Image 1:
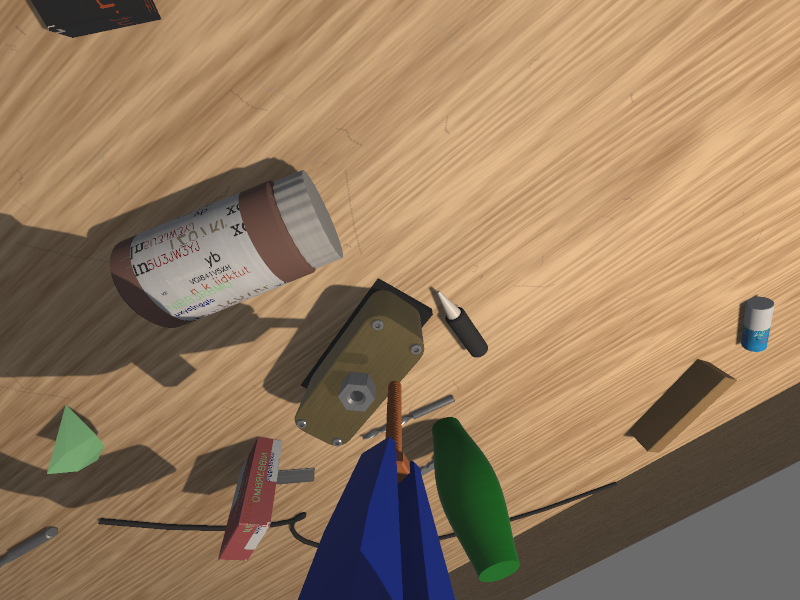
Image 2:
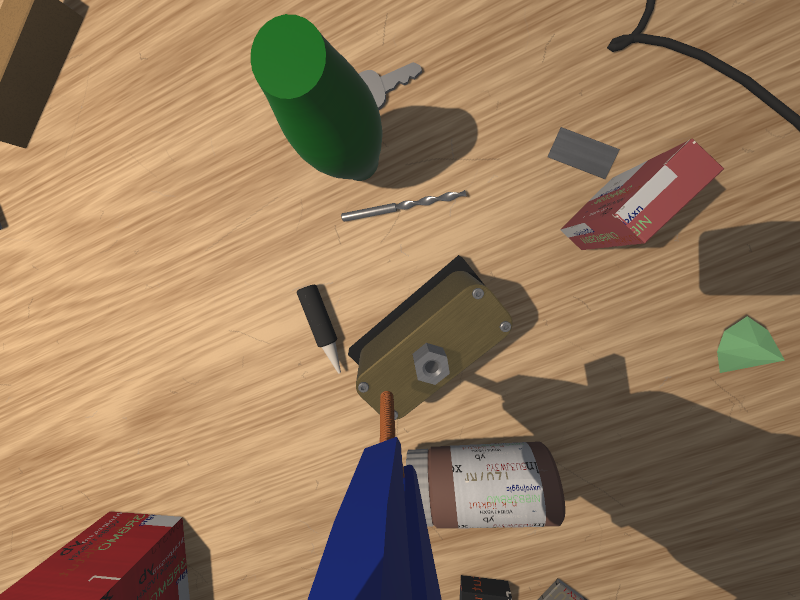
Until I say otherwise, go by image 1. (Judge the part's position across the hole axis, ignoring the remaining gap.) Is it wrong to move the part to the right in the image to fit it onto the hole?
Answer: Yes
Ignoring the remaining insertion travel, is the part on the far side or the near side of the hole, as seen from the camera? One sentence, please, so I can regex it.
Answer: It is on the near side.
